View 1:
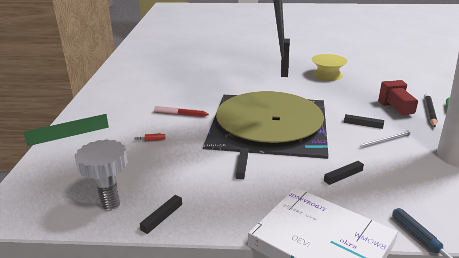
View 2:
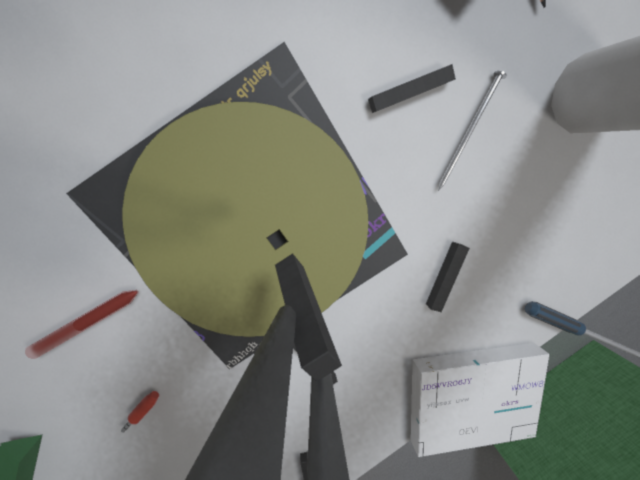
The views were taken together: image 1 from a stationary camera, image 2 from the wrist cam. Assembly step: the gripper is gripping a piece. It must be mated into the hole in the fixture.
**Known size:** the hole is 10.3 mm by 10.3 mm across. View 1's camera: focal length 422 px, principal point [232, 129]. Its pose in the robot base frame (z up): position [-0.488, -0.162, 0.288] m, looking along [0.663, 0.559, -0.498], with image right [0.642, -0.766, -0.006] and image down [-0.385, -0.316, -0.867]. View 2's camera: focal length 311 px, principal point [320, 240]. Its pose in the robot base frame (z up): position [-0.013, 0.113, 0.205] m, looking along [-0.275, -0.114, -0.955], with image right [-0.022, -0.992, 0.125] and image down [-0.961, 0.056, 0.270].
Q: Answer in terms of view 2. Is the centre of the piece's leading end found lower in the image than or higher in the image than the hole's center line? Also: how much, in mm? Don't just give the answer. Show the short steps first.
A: Tip at [289, 265], hole at [277, 239]
Gap along the axis ≈ 62.5 mm
Pushed straight in, it lands at [286, 230]
Its miss has a component of 9.2 px up in the image
Scale that way ≈ 1.55 px/mm
Offset = 9.2 / 1.55 = 5.9 mm
So: higher, 5.9 mm

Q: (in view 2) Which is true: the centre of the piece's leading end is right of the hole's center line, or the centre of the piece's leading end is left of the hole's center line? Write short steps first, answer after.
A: Tip at [289, 265], hole at [277, 239]
Gap along the axis ≈ 62.5 mm
Pushed straight in, it lands at [286, 230]
Its miss has a component of 9.2 px right
Scale that way ≈ 1.61 px/mm
Offset = 9.2 / 1.61 = 5.7 mm
So: right

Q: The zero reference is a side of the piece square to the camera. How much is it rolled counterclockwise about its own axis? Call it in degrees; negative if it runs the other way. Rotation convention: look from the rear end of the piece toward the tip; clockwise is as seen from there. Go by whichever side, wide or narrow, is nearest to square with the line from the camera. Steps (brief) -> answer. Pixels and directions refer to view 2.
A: Across its tip, its midline runs from [280, 271] to [298, 259]
Square to the camera, that would run from [278, 268] to [299, 261]
So it's rolled about 18° counterclockwise
So: 18

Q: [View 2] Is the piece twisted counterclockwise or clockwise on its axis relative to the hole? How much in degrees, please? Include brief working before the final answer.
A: Across its tip, its midline runs from [280, 271] to [298, 259]
Matched to the hole, that would run from [280, 271] to [298, 259]
So it's rolled about 0°
So: 0 degrees

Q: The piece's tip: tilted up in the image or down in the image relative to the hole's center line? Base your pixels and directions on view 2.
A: up

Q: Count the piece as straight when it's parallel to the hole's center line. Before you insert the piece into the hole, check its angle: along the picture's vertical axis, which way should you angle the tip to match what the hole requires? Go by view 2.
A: Down

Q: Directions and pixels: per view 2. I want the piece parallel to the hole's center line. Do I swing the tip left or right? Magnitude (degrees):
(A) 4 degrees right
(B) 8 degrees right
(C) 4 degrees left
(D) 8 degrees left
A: B

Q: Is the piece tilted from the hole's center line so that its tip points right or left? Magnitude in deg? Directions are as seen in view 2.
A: left, 8 degrees
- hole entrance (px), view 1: [276, 118]
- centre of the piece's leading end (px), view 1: [284, 75]
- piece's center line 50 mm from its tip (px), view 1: [285, 42]
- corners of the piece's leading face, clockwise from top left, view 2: [274, 264], [292, 252], [303, 266], [286, 277]
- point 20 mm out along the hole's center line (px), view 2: [277, 249]
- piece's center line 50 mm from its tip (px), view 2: [319, 360]
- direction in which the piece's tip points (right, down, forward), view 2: [-0.26, -0.50, 0.83]
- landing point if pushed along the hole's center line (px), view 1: [282, 118]

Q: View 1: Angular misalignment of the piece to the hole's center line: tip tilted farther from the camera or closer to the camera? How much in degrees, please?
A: farther, 17 degrees
